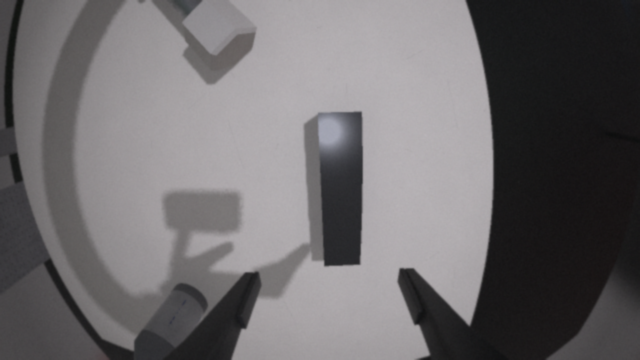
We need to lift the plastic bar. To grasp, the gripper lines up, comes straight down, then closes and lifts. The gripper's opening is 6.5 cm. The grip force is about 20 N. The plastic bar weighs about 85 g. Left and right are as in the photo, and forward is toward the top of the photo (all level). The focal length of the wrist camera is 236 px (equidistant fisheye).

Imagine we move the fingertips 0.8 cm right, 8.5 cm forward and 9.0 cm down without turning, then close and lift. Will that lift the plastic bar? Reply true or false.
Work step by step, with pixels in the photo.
Open fingertips: (295, 101) and (382, 99)
Their height above the table: 1.6 cm
Way in: clear.
Between the pads: nothing. They close 0.5 cm to the side of it.
Answer: false
